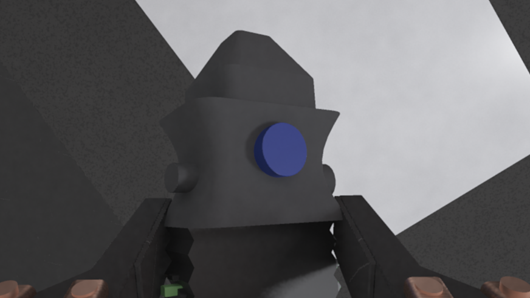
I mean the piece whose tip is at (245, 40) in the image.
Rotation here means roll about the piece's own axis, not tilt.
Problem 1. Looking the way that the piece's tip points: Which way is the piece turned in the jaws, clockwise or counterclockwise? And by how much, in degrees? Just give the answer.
31 degrees clockwise
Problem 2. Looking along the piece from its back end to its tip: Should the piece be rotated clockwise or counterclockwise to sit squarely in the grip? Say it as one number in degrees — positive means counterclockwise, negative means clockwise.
31
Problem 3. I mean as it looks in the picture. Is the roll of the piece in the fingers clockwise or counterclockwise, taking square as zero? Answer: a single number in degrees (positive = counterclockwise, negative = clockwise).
-31
